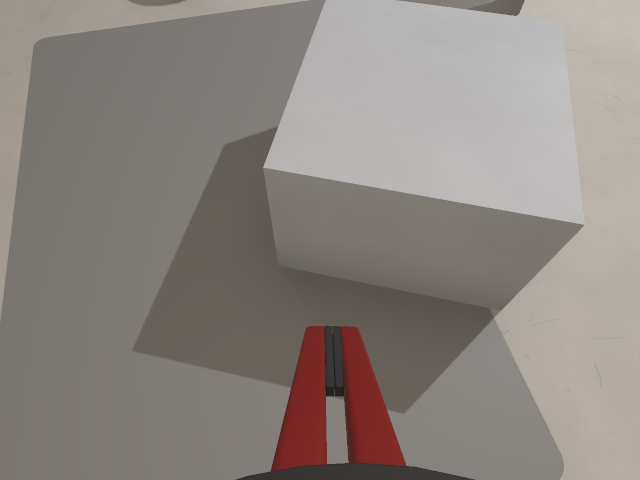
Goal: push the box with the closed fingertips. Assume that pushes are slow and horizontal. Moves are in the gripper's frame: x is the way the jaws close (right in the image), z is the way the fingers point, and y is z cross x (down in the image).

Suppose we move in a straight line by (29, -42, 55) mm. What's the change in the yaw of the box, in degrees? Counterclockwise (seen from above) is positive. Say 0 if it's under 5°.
0

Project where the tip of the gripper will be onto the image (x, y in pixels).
(400, 172)

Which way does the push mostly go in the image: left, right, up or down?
up

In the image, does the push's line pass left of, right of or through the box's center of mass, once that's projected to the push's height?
Through it

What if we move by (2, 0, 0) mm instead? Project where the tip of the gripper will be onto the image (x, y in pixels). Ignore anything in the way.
(338, 330)

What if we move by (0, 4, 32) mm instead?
(329, 293)

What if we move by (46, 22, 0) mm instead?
(459, 383)

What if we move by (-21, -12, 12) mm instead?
(271, 281)

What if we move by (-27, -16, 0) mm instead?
(249, 287)

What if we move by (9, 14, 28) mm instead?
(351, 321)

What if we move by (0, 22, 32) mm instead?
(328, 331)

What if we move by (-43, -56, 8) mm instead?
(192, 158)
